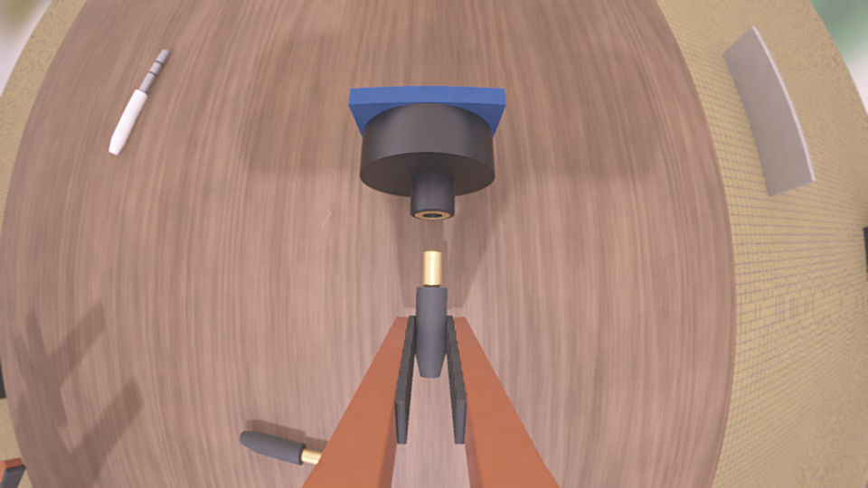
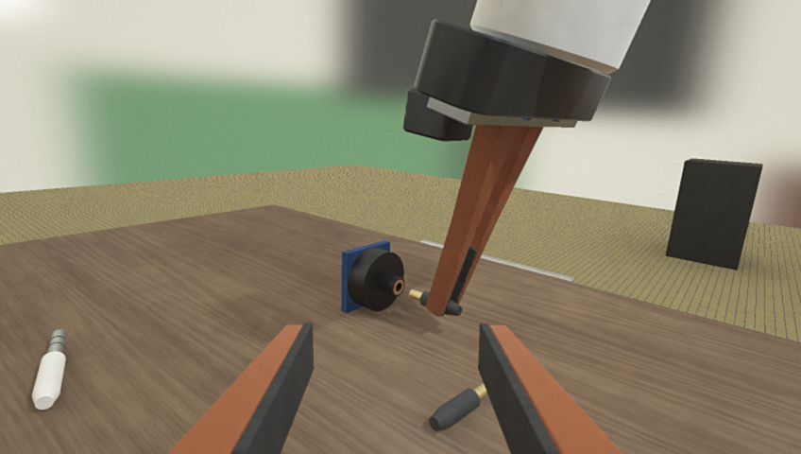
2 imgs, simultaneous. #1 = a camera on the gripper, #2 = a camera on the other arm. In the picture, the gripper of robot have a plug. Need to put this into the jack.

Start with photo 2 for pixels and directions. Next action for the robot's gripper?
Shift the plug 1.0 mm up in the image and 0.7 mm towards the camera. Then slide it straight in.
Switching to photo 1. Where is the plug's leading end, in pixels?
(432, 250)
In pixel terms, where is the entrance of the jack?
(432, 215)
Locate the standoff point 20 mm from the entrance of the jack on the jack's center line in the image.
(432, 283)
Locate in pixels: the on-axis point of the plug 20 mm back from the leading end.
(431, 318)
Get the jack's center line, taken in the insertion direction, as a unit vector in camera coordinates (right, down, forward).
[0.00, -0.99, 0.14]
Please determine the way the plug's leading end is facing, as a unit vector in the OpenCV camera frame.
[0.02, -0.99, 0.15]
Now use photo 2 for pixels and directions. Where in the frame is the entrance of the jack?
(398, 287)
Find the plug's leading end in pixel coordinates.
(410, 293)
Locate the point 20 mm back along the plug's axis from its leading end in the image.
(435, 302)
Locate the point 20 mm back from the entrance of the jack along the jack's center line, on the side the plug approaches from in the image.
(423, 295)
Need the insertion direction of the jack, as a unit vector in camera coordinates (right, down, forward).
[-0.76, -0.19, 0.62]
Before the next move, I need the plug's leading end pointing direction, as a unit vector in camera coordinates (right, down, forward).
[-0.75, -0.19, 0.63]
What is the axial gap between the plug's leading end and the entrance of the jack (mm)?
10.1
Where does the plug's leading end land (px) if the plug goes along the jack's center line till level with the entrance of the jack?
(398, 288)
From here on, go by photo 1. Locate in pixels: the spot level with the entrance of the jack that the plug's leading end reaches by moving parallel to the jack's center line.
(432, 216)
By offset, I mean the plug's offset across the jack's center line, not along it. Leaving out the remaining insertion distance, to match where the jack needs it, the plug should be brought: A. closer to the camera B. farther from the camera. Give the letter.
A
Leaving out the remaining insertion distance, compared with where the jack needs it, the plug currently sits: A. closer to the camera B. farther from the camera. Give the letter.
B
